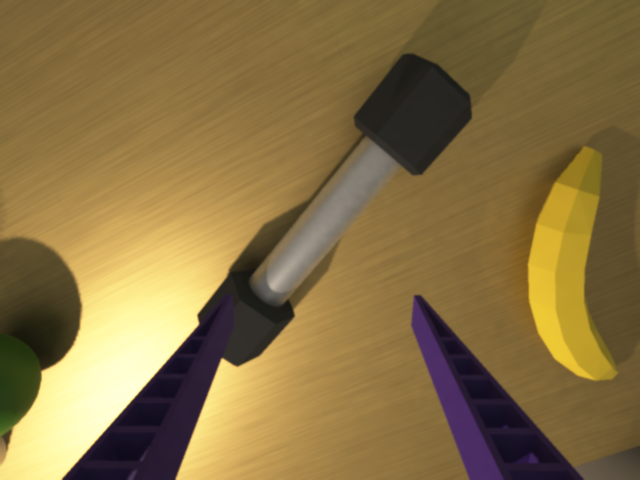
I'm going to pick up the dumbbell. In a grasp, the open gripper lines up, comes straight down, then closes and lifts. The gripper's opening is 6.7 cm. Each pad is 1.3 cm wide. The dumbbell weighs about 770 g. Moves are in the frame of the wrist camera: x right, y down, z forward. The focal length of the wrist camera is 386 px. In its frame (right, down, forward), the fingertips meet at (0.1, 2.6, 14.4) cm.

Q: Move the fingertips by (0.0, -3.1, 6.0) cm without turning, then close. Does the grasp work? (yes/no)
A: no

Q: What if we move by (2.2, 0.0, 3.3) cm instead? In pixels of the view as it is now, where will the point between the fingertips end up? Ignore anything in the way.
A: (370, 297)

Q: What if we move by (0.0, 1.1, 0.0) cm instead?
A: (322, 339)

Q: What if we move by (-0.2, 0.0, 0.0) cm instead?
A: (318, 310)

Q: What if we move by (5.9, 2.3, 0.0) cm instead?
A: (479, 371)
